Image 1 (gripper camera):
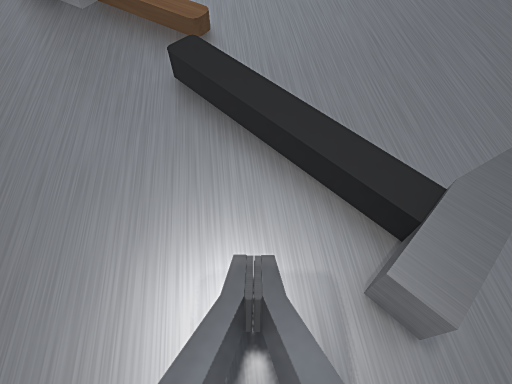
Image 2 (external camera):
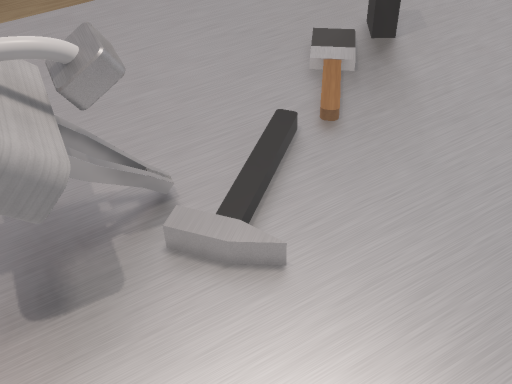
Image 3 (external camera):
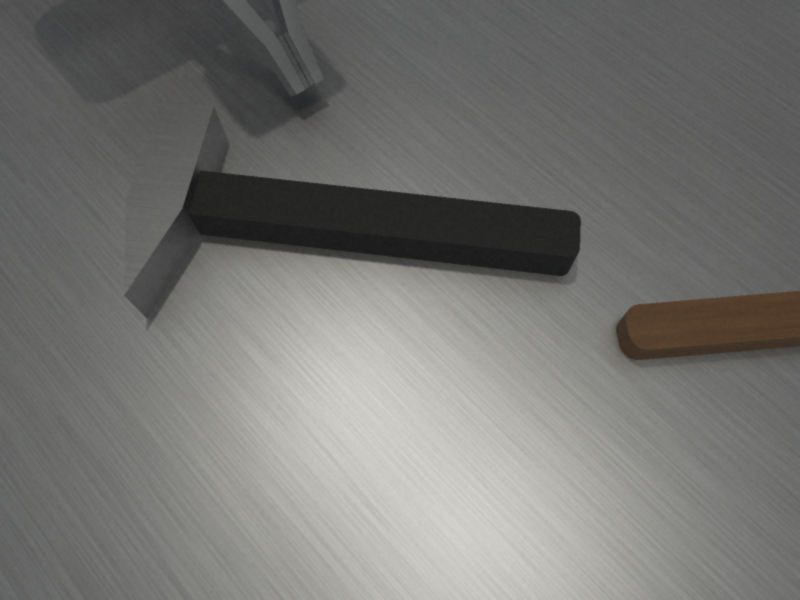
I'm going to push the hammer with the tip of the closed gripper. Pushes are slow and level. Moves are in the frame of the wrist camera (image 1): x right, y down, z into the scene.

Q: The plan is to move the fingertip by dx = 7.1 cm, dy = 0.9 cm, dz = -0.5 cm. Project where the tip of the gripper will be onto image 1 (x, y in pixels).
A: (468, 302)

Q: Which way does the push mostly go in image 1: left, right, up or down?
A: right

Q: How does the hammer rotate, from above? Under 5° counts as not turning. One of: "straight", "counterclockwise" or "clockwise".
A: counterclockwise
